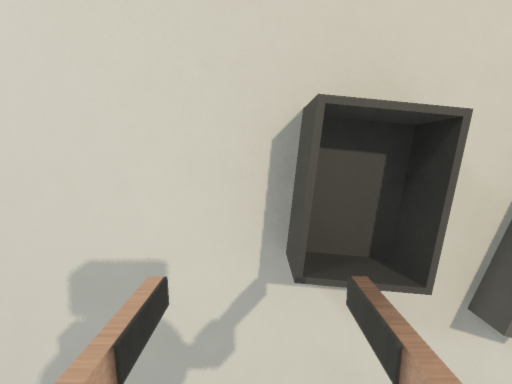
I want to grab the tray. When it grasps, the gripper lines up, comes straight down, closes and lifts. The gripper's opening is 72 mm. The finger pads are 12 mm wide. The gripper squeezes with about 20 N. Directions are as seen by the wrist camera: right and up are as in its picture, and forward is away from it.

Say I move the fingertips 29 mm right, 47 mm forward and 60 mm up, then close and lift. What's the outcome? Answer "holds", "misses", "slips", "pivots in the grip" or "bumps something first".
holds

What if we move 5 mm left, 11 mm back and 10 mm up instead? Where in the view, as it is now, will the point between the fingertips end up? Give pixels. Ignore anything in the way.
(242, 274)

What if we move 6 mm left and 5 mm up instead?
(241, 277)
